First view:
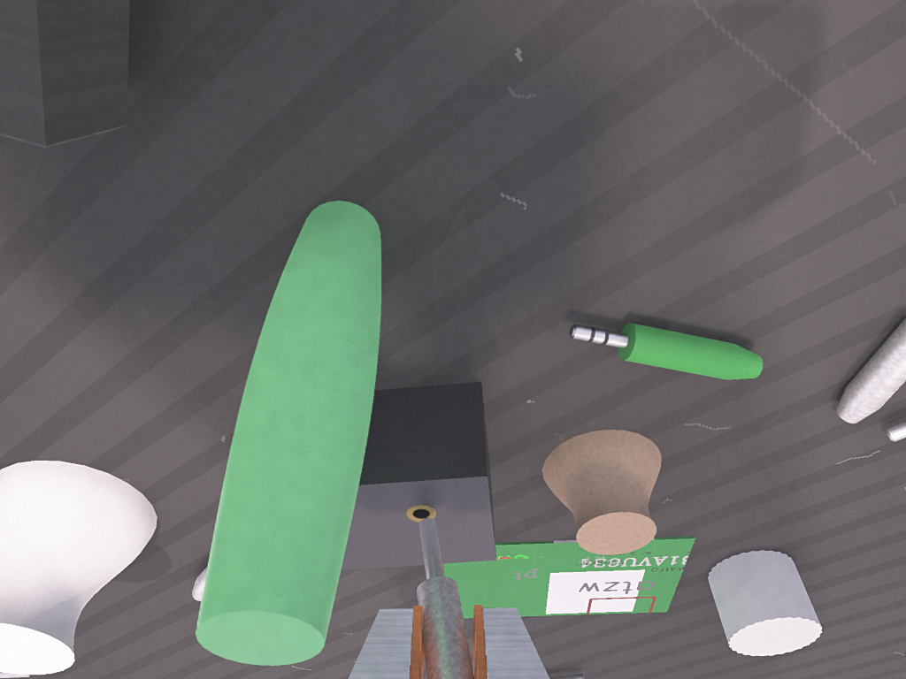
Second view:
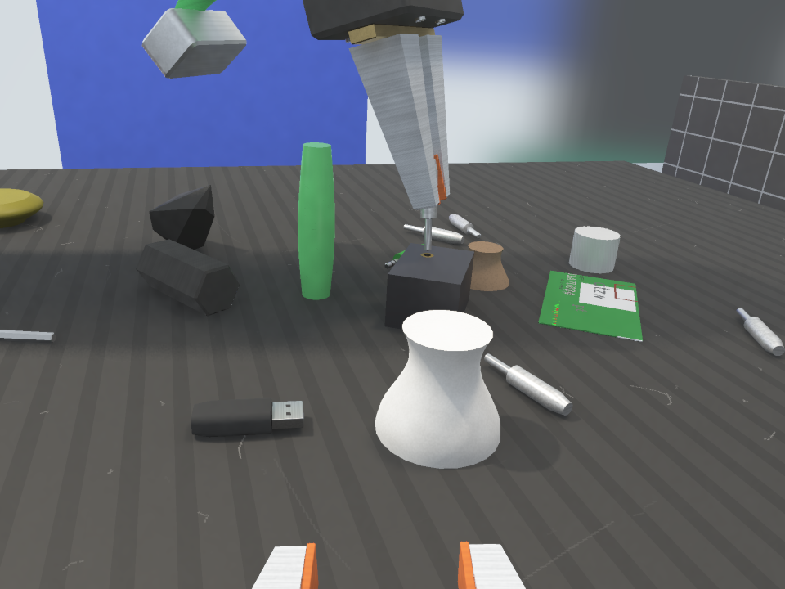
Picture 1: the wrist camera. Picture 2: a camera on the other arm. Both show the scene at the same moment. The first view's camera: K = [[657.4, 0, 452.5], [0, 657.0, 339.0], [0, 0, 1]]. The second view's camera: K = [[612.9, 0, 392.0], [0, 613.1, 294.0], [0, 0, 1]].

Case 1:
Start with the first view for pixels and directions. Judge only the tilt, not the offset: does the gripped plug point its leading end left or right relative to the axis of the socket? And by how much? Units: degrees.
Left, 8°
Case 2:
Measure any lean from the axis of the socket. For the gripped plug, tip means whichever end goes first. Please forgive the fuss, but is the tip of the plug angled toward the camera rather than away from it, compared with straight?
No
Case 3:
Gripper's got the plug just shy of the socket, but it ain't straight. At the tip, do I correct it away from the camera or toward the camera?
Toward
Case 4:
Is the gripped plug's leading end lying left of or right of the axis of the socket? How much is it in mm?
Right, 1.4 mm
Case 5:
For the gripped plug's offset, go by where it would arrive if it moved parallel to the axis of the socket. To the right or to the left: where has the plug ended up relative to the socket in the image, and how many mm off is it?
To the right, 1.4 mm
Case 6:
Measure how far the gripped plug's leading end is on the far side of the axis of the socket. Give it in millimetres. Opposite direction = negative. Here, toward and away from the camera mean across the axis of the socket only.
-0.4
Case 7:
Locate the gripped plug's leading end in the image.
[427, 521]
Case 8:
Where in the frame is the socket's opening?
[421, 513]
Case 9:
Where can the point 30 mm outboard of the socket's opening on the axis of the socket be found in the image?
[417, 639]
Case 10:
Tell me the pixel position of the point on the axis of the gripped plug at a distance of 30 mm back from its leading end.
[445, 641]
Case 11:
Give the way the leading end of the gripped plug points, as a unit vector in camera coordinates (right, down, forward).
[-0.15, -0.59, 0.79]
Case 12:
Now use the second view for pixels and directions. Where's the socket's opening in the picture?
[427, 255]
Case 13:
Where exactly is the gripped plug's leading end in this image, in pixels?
[427, 250]
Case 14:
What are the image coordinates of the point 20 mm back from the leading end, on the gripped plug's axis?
[428, 213]
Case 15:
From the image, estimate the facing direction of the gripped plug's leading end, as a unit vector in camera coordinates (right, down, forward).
[-0.01, 0.97, 0.24]
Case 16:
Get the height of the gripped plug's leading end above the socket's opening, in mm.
2.4 mm
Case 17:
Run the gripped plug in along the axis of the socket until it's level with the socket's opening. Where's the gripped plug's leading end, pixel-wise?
[427, 254]
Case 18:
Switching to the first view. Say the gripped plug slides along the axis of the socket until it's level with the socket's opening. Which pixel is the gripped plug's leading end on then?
[427, 512]
